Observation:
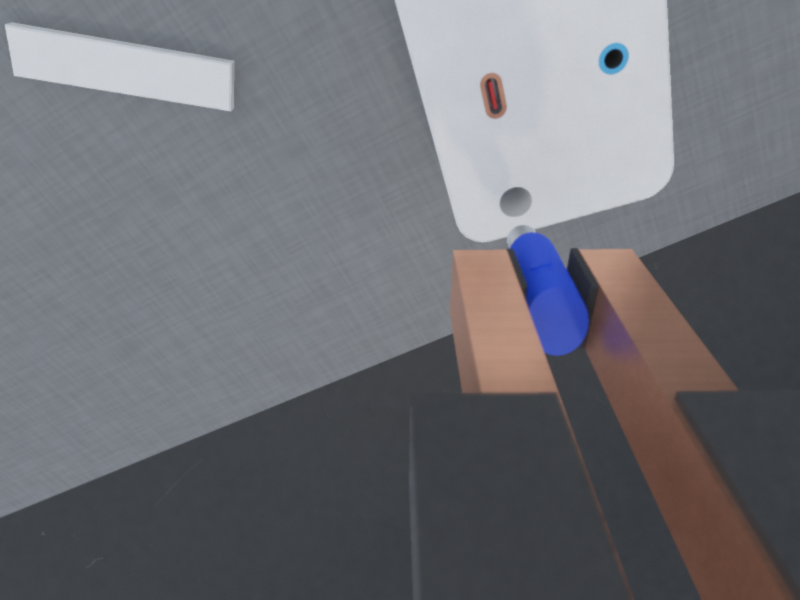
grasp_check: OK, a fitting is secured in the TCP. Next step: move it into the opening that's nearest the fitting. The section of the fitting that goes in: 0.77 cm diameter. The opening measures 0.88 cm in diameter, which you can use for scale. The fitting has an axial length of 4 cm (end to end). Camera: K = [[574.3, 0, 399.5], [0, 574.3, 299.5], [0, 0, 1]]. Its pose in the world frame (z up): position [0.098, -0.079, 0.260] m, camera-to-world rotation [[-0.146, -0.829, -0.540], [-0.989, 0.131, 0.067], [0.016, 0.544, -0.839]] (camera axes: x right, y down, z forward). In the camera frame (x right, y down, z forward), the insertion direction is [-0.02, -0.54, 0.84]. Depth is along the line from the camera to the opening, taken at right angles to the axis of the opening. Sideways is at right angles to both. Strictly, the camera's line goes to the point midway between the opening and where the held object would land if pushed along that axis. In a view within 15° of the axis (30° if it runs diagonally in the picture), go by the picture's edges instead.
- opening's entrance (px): [515, 202]
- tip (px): [520, 234]
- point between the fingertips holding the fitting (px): [536, 278]
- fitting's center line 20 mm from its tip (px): [536, 273]
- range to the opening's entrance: 16.1 cm
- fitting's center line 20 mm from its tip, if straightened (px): [536, 273]
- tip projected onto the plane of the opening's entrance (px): [513, 219]

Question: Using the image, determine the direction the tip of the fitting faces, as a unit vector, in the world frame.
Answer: [0.00, 0.00, -1.00]

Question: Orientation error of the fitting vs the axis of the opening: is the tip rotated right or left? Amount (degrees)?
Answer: 0°

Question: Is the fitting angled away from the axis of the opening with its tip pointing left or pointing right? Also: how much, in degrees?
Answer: 0°

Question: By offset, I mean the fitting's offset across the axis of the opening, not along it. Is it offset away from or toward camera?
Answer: Away

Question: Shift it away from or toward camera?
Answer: Toward

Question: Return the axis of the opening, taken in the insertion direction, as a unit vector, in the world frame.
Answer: [0.00, 0.00, -1.00]

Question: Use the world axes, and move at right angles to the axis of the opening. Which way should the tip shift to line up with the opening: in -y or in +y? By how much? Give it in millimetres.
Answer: 0.8 mm -y

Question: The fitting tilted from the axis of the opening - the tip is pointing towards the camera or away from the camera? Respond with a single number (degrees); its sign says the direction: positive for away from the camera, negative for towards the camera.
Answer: 0

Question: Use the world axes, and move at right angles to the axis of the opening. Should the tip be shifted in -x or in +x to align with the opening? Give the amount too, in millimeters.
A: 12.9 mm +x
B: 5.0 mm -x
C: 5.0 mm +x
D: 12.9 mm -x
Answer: C
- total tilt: 0°
